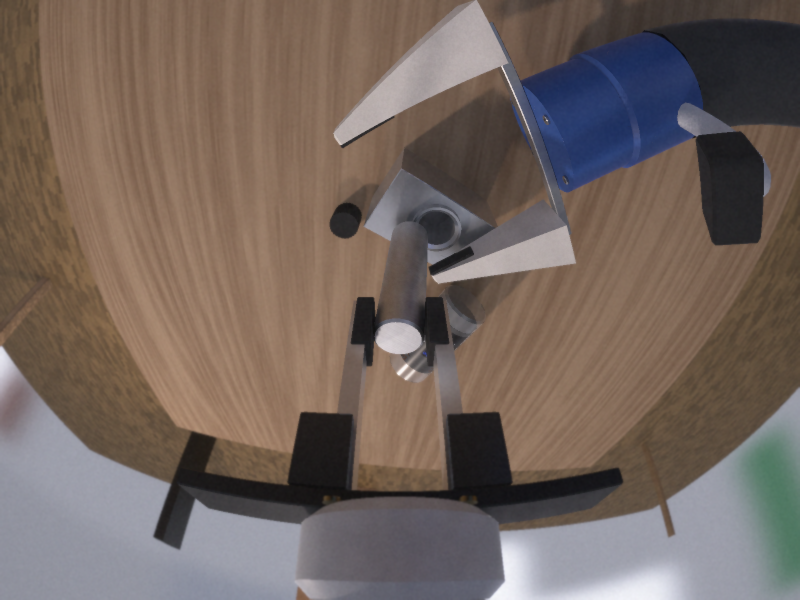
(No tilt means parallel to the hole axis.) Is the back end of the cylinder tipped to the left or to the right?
left
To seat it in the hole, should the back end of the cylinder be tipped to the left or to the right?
right
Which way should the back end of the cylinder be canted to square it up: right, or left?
It should be canted right.
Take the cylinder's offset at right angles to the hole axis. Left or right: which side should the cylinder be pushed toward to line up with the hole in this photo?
right
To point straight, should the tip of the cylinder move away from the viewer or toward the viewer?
away
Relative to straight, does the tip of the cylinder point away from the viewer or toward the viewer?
toward
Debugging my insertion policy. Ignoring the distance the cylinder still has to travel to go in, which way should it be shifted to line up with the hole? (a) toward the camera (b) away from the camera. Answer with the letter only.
a
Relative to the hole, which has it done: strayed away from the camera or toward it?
away
